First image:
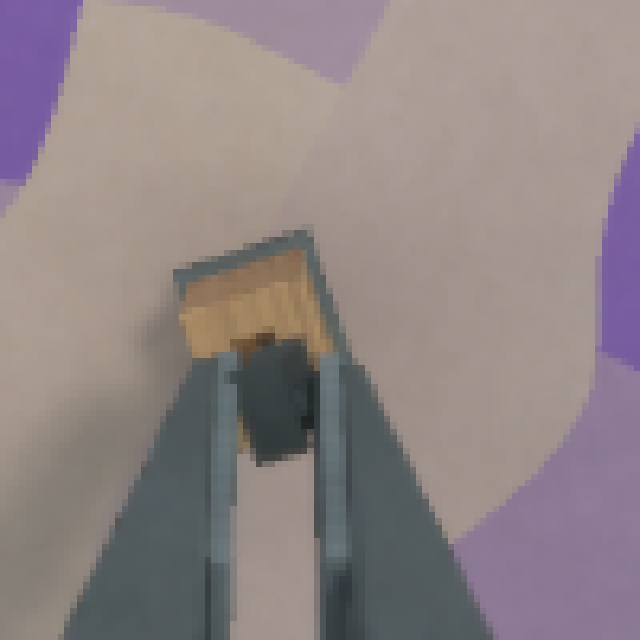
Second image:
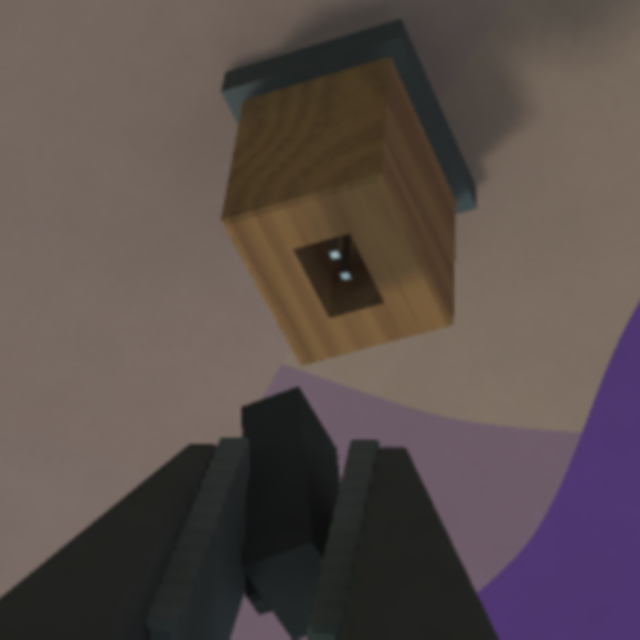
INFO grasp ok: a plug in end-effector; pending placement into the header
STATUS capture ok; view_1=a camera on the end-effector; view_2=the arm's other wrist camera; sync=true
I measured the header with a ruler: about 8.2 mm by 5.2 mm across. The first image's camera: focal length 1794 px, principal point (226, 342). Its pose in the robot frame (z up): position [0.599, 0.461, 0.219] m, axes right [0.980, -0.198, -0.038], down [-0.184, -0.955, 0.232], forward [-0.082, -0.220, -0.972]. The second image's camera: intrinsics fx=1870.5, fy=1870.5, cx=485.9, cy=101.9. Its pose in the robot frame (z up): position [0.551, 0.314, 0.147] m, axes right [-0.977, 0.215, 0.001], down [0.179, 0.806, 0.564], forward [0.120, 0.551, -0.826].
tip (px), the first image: (292, 376)
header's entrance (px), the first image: (263, 368)
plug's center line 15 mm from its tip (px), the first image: (271, 408)
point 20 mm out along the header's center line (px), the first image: (260, 416)
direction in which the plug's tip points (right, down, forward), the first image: [0.18, -0.19, 0.97]
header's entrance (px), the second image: (339, 276)
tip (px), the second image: (289, 425)
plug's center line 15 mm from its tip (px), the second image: (300, 571)
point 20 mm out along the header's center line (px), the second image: (322, 441)
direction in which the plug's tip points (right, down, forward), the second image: [-0.14, -0.59, 0.80]
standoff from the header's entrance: 1.5 cm
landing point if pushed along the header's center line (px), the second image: (303, 304)
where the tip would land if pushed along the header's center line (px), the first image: (293, 342)
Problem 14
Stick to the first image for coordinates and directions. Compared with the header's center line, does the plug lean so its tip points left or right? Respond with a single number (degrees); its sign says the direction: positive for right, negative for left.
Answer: 8
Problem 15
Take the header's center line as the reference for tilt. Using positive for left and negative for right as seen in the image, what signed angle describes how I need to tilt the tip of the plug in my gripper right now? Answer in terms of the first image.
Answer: 8°
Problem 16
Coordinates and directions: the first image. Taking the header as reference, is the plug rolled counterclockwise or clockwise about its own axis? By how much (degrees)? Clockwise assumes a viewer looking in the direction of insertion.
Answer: 0 degrees
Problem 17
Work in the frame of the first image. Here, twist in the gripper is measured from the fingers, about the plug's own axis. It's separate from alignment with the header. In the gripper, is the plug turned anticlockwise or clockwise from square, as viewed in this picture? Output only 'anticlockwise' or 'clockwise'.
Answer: anticlockwise
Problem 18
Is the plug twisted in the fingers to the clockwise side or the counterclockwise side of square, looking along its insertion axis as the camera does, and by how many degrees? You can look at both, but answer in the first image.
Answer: the counterclockwise side, 20 degrees
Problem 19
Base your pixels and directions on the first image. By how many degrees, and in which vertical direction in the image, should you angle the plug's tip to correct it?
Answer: 2° up
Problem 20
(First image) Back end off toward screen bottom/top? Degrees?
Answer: Toward screen top, 2°
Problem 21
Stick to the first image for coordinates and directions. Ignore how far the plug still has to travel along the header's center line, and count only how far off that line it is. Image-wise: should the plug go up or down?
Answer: Down
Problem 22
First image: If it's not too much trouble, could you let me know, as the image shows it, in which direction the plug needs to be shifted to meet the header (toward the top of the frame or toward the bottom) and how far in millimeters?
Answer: Toward the bottom of the frame, 3 mm
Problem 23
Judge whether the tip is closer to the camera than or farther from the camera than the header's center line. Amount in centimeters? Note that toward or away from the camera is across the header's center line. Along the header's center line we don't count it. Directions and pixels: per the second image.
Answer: farther, 0.4 cm
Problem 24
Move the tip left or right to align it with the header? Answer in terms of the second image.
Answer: right
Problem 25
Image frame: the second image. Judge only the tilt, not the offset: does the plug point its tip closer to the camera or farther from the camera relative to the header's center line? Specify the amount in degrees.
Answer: closer, 1 degree
